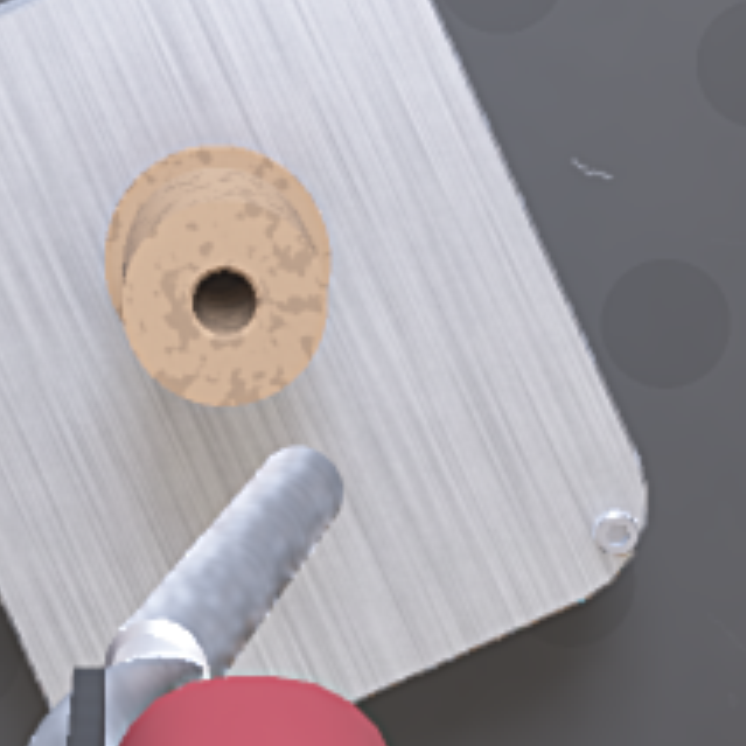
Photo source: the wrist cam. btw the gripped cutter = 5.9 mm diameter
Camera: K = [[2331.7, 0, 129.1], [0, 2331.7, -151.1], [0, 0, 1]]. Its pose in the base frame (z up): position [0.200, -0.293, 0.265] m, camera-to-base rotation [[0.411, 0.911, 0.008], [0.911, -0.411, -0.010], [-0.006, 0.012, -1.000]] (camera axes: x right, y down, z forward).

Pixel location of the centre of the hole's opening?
[224, 303]
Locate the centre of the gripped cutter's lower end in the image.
[303, 487]
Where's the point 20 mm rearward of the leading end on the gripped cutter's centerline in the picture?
[229, 581]
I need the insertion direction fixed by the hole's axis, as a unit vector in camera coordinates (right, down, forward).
[0.01, -0.01, 1.00]
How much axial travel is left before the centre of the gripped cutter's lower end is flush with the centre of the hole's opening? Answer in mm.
Can't tell exactly from nearly end-on: probably 46 to 70 mm. A side view would settle it.
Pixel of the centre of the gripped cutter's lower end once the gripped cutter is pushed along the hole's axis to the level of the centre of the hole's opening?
[258, 301]
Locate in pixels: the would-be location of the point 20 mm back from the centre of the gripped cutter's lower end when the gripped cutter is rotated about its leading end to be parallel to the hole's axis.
[326, 583]
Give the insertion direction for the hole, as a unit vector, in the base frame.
[0.00, 0.00, -1.00]
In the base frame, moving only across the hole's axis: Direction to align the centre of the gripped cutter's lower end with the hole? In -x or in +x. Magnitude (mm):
1.2 mm -x
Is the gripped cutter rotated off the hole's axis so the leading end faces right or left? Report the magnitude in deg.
17° right
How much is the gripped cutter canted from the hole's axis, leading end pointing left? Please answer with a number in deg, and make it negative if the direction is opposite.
-17
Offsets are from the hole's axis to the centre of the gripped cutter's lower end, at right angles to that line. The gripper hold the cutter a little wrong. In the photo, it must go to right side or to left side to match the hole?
Left side
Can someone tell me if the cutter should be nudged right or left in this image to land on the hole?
It should be nudged left.
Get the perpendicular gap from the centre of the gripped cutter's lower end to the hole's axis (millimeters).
3.2
